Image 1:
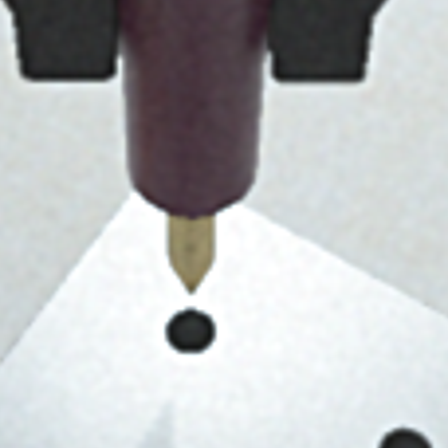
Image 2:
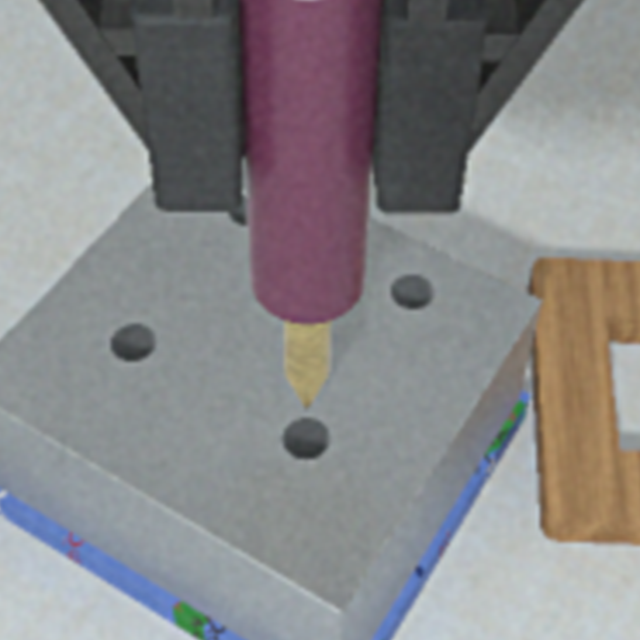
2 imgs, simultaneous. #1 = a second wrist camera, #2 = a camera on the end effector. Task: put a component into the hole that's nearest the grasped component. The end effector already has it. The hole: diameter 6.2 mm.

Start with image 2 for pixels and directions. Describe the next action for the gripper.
It's lined up and straight, so push it straight in.
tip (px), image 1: (191, 294)
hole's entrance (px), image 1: (190, 331)
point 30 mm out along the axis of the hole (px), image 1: (192, 188)
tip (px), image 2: (306, 405)
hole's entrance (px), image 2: (306, 438)
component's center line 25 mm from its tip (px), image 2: (308, 282)
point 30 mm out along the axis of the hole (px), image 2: (307, 297)
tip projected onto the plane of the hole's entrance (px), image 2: (306, 440)
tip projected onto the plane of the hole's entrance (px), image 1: (190, 329)
